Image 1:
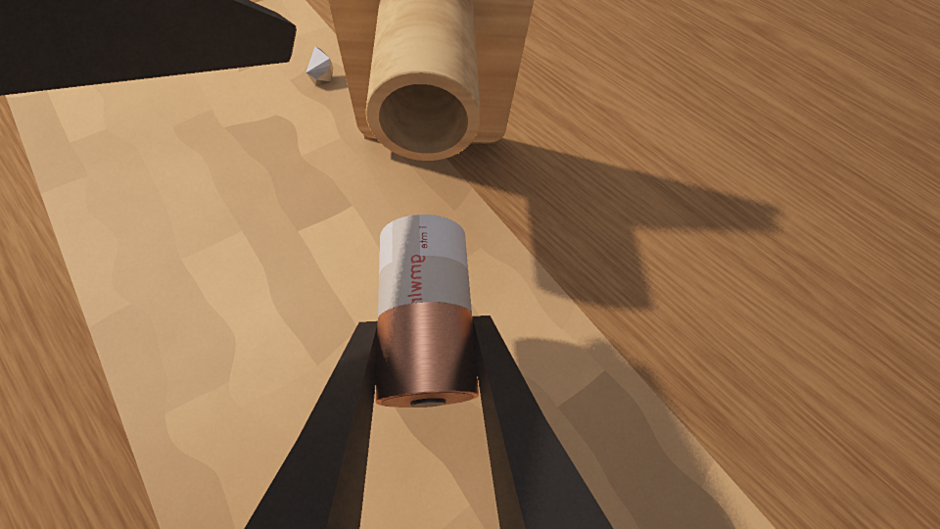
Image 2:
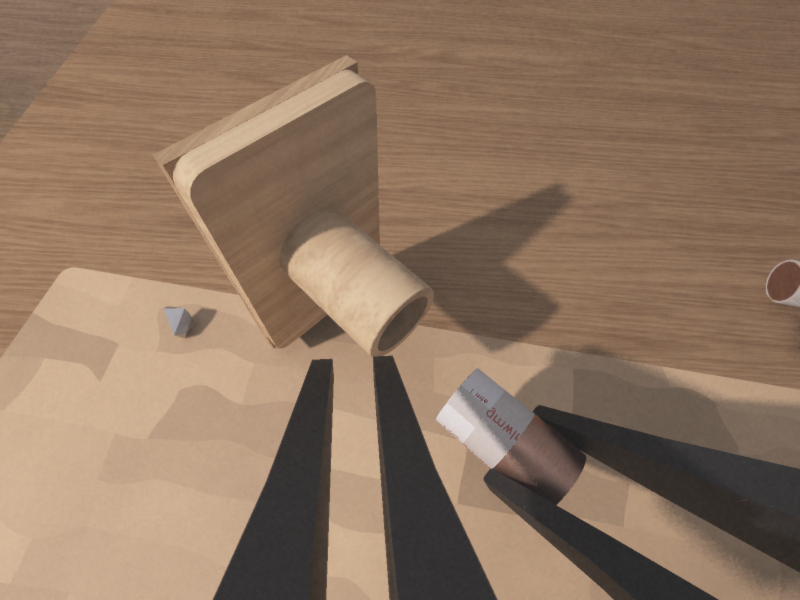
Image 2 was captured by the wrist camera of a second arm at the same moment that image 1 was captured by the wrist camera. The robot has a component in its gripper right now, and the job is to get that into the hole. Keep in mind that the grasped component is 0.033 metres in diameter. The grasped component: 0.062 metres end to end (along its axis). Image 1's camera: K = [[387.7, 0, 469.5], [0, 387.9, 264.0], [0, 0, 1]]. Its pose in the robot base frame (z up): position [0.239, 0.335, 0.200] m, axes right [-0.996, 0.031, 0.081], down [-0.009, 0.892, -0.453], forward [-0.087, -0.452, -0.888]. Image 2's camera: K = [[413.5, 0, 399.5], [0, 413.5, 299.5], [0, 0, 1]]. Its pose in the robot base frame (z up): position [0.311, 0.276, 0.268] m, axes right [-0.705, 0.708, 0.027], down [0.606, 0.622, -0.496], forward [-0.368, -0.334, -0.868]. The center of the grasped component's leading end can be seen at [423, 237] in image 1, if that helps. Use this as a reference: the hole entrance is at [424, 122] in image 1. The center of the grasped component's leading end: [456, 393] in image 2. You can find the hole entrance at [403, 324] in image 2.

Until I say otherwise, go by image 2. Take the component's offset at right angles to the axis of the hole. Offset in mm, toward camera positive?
-21.1 mm
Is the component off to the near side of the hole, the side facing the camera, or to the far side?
far
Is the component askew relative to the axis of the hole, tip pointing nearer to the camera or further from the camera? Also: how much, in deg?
nearer, 1.1 deg
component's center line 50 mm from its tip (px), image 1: [427, 366]
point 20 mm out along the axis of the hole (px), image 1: [422, 162]
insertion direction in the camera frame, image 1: [-0.03, -0.89, 0.45]
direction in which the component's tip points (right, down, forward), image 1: [-0.08, -0.89, 0.44]
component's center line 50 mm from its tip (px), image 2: [542, 466]
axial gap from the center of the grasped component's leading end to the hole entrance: 38.1 mm
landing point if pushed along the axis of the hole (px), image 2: [402, 343]
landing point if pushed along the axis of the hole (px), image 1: [425, 162]
